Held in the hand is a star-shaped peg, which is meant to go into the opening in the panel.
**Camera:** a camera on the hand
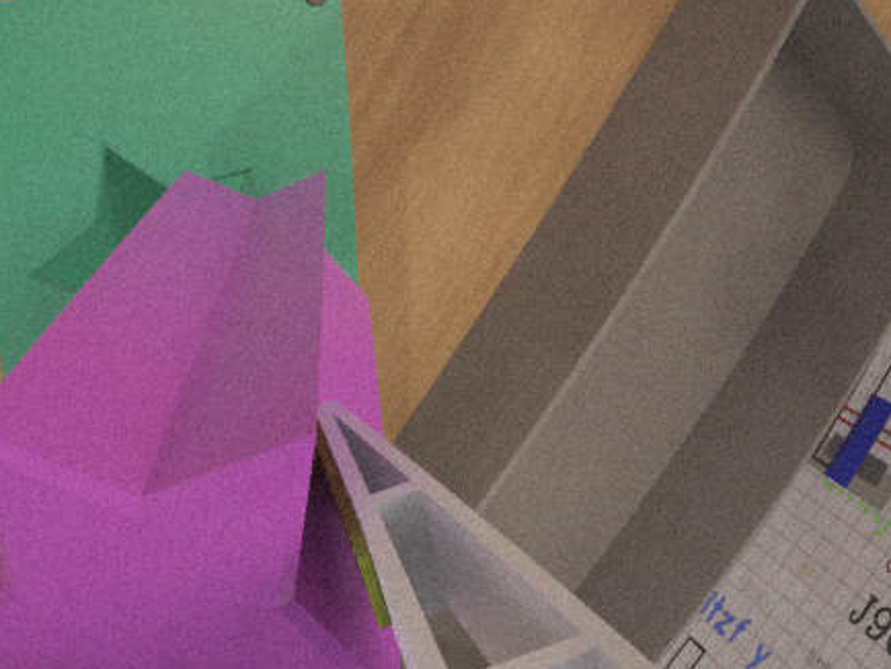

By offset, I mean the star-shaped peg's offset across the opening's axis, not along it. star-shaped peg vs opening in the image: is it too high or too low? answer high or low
high
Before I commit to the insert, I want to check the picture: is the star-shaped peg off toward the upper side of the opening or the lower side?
It's off toward the upper side in the picture.
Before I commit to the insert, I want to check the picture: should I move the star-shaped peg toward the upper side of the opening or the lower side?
Move it toward the lower side in the picture.
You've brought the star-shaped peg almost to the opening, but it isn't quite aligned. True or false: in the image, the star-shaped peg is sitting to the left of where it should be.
False
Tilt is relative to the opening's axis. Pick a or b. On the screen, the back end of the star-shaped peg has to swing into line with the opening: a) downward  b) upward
b
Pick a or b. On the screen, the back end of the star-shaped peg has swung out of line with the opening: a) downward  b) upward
a
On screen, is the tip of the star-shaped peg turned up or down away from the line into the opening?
up
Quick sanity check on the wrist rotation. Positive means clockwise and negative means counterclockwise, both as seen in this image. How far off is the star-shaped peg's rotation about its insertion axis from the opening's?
-15.0°
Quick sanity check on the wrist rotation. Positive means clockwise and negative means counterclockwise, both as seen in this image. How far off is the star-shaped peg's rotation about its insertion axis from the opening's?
-15.0°
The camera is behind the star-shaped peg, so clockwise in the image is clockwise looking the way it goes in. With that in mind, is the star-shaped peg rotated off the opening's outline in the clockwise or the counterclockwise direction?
It's rotated off in the counterclockwise direction.
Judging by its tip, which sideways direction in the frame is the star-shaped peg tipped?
Right
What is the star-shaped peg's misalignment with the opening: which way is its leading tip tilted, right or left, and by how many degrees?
Right, 19.8 degrees
